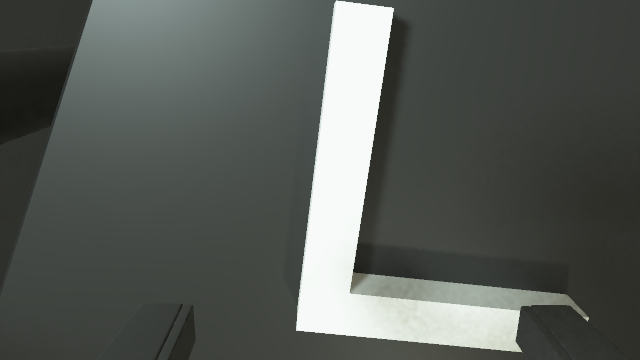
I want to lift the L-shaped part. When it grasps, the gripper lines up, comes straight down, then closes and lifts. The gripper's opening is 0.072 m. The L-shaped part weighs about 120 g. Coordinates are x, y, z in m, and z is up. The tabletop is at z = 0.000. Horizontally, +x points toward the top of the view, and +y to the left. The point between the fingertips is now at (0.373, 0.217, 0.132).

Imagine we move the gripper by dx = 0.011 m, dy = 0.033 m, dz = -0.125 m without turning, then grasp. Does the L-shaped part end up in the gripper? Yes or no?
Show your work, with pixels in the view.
Open fingertips: (184, 145) and (340, 147)
Their height above the table: 0.008 m
Way in: a finger hits the L-shaped part at (346, 145).
Answer: No
